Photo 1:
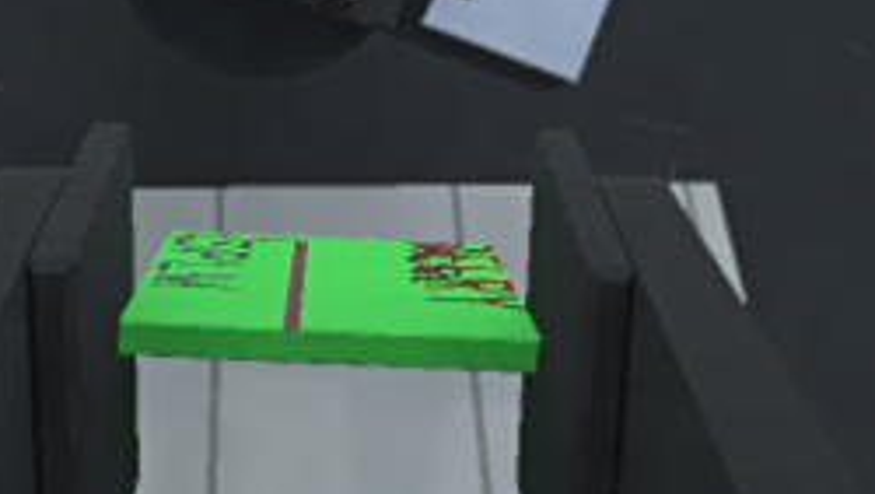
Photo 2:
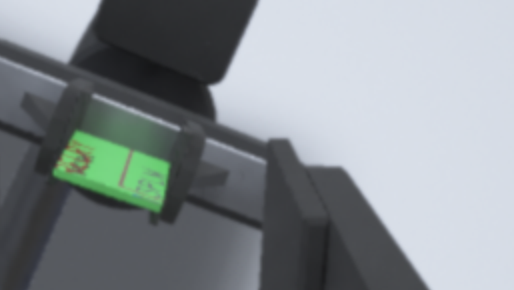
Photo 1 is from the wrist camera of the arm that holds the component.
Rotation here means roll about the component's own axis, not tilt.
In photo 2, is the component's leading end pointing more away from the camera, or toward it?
toward

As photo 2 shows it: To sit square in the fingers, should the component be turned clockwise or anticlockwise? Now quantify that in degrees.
2° clockwise

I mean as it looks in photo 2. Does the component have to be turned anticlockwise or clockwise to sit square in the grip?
clockwise
